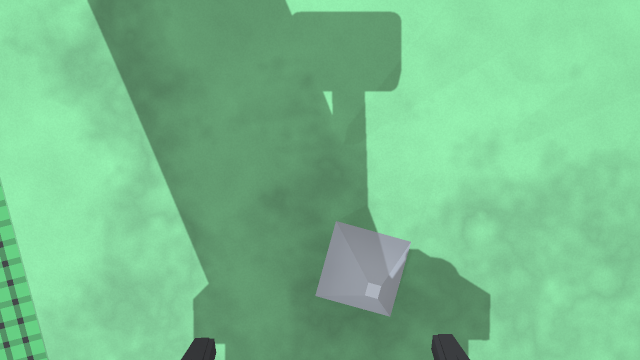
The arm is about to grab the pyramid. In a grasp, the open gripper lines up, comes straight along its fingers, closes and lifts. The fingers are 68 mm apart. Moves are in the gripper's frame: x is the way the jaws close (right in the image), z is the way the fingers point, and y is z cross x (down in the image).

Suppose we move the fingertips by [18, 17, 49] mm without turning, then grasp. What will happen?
It's held firmly, and lifts cleanly.

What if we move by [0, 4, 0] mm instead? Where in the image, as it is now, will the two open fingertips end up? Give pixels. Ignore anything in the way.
[217, 355] and [430, 351]
